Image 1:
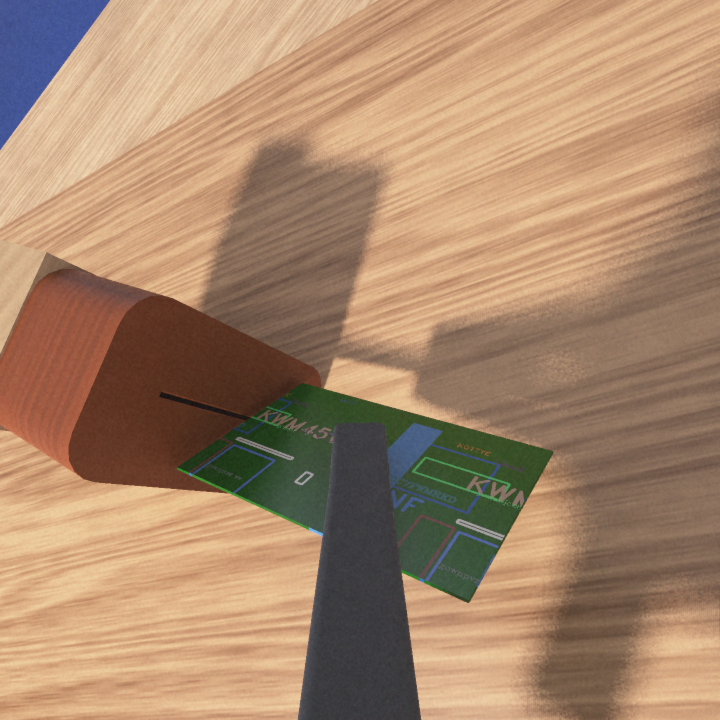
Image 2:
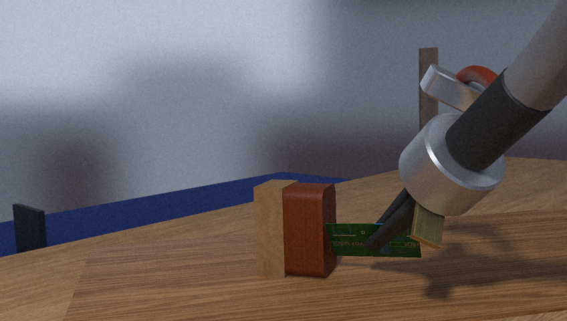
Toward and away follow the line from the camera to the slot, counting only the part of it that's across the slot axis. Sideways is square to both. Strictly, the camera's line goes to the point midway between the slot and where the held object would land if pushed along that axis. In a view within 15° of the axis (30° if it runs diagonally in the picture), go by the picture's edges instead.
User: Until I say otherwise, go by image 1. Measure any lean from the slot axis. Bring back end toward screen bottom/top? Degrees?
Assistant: Toward screen bottom, 3°

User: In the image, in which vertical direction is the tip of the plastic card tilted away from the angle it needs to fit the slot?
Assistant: Down

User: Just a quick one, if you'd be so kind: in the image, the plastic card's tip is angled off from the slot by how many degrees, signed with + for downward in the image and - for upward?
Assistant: +3°

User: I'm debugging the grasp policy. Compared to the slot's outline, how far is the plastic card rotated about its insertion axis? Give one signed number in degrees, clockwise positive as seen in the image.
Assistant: -40°

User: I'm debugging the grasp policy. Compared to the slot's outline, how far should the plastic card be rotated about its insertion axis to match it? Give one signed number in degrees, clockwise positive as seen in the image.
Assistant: 40°

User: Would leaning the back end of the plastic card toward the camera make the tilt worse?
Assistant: Yes

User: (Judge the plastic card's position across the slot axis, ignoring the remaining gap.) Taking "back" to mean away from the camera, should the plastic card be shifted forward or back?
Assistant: forward
